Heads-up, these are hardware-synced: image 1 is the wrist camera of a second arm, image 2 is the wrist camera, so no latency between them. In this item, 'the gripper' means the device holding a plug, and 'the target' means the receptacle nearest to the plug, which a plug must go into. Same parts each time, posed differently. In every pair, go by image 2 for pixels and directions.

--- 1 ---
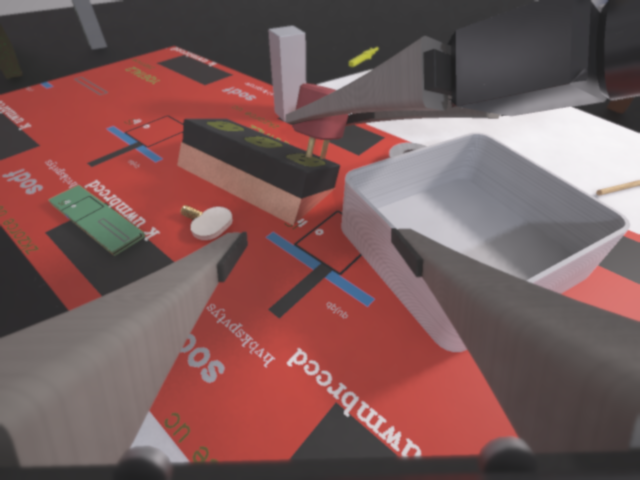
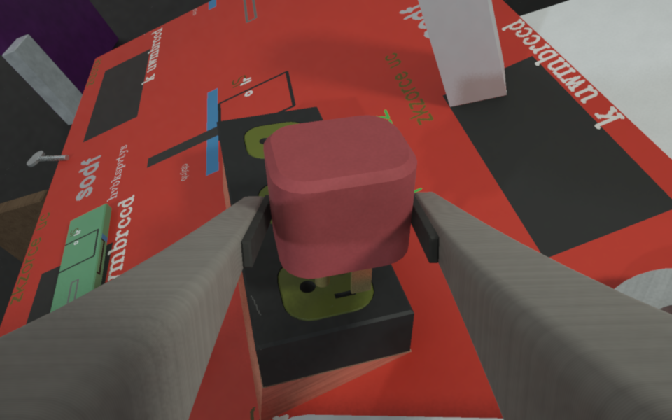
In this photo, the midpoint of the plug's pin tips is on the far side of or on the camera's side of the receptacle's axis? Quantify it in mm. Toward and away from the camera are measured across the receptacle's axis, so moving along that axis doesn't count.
1.4 mm to the camera's side
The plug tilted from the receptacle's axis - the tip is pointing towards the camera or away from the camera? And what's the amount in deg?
1° towards
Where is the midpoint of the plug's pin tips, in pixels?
(340, 279)
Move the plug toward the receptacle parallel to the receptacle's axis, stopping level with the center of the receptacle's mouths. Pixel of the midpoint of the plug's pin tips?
(340, 285)

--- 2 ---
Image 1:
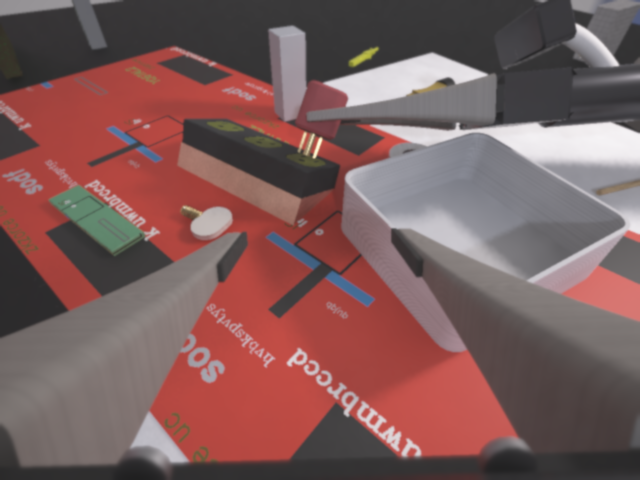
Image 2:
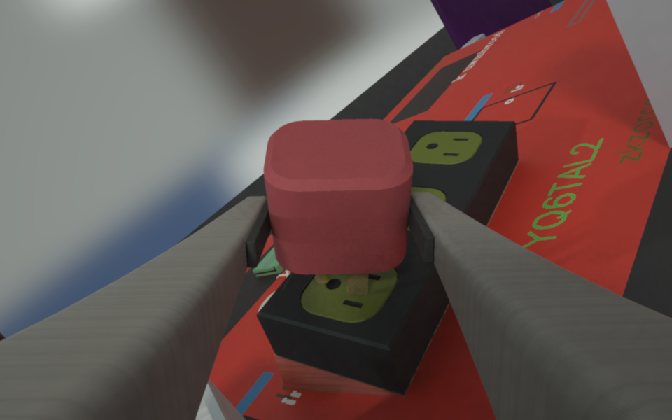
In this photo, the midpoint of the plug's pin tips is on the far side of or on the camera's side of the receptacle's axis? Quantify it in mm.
0.9 mm to the far side
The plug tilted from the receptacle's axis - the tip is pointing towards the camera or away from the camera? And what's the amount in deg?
10° away
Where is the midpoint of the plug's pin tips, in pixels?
(341, 278)
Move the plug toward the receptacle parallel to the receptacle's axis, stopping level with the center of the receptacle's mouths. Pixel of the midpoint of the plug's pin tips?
(343, 286)

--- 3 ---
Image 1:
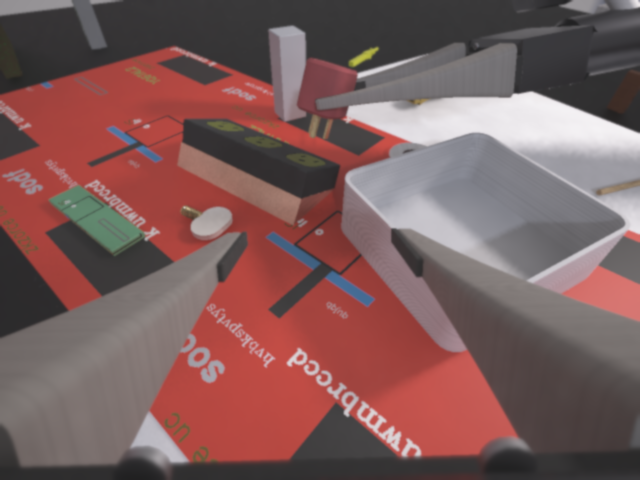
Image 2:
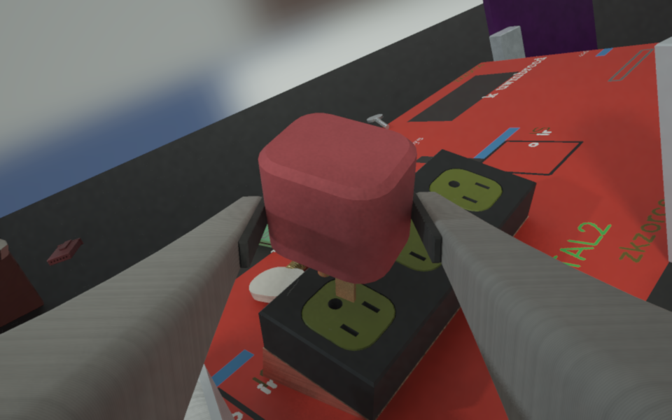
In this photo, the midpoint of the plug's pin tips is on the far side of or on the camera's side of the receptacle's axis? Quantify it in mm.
2.8 mm to the camera's side
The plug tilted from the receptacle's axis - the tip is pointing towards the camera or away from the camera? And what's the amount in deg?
2° away
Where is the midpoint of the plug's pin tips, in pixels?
(341, 278)
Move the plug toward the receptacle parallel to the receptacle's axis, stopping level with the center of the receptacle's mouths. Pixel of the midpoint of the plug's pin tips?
(341, 317)
